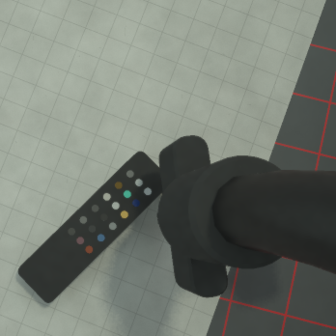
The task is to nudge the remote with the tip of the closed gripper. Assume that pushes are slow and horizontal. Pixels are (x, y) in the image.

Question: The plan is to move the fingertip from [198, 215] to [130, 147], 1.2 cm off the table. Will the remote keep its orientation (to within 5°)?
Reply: No
